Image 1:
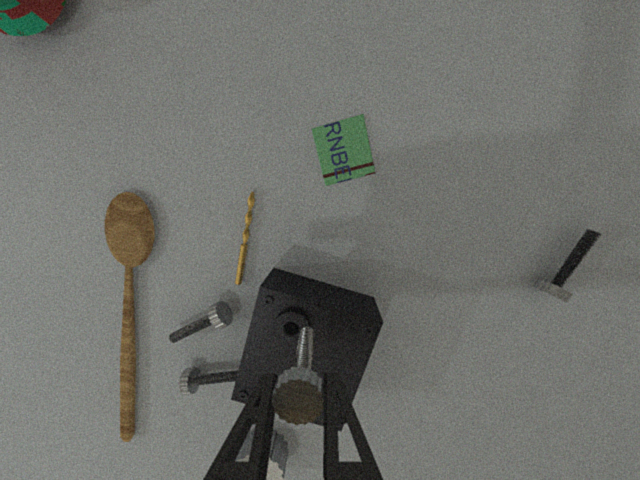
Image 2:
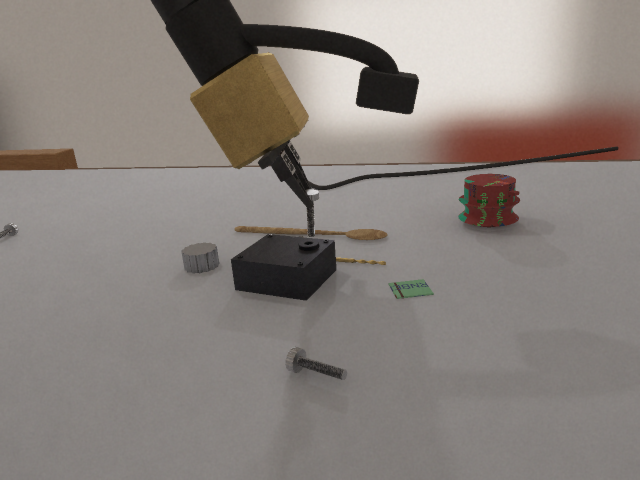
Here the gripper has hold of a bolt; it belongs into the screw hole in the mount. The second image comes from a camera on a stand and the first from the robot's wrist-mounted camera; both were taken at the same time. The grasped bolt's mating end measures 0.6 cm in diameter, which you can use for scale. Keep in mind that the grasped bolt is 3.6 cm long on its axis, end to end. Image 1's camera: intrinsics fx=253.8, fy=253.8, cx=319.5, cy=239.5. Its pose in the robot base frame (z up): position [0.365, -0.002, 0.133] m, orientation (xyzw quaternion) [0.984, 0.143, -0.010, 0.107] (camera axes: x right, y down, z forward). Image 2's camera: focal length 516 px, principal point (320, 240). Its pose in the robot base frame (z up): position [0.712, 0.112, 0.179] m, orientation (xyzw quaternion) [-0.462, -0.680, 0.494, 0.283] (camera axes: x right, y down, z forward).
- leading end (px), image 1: (307, 333)
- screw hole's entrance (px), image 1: (291, 329)
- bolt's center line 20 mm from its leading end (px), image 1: (303, 364)
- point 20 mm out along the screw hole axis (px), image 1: (282, 359)
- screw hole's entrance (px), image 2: (308, 243)
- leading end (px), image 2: (311, 235)
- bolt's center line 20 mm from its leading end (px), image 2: (310, 211)
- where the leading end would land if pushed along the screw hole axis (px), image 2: (312, 246)
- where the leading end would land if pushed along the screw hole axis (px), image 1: (309, 321)
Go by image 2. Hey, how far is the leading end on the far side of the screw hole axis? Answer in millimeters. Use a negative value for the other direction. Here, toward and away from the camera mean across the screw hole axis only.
-8.9
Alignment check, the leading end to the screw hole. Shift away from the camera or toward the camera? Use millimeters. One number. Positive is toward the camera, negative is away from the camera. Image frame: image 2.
-8.9
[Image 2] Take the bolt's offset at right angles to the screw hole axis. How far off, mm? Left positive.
-2.6 mm
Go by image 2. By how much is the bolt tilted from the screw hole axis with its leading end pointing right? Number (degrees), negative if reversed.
-2
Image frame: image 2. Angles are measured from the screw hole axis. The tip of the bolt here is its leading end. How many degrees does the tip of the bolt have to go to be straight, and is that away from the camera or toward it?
2°, toward the camera
